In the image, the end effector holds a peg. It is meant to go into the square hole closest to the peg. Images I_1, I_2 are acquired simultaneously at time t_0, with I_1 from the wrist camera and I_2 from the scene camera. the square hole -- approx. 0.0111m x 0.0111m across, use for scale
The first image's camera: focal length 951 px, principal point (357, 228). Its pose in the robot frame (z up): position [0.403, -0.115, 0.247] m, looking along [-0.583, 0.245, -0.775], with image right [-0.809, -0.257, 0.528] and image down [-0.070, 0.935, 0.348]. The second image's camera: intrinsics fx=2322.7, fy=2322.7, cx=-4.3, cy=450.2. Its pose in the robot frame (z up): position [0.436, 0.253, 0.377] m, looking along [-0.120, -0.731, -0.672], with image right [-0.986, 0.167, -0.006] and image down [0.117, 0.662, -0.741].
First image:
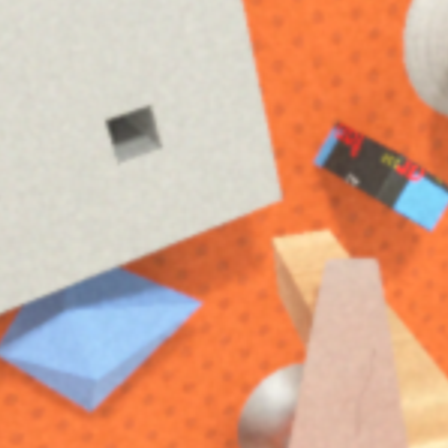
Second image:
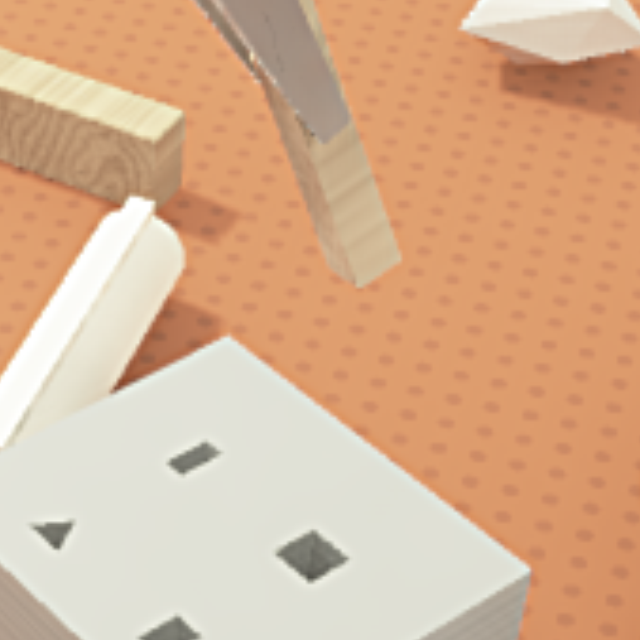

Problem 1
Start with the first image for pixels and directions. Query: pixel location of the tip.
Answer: (303, 261)
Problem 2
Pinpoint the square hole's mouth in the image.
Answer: (134, 134)
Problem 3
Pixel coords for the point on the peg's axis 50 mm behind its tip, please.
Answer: (373, 374)
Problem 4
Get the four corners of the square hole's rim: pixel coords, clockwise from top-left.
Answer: (105, 120), (151, 104), (162, 148), (118, 164)
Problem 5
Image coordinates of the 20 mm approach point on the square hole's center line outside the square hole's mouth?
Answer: (167, 160)
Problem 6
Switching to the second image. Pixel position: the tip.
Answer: (365, 265)
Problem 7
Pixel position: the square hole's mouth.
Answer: (312, 555)
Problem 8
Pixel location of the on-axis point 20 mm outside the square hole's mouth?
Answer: (320, 484)
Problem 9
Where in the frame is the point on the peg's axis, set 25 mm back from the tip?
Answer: (327, 159)
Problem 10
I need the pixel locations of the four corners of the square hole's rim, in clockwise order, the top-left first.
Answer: (273, 551), (313, 529), (350, 559), (310, 583)
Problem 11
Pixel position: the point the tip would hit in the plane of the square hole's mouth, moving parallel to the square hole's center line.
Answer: (328, 556)
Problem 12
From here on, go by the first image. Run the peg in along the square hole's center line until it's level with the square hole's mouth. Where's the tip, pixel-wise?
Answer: (147, 140)
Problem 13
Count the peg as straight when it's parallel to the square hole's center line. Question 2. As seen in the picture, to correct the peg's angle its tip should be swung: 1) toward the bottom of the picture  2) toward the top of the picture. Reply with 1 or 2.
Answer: 2
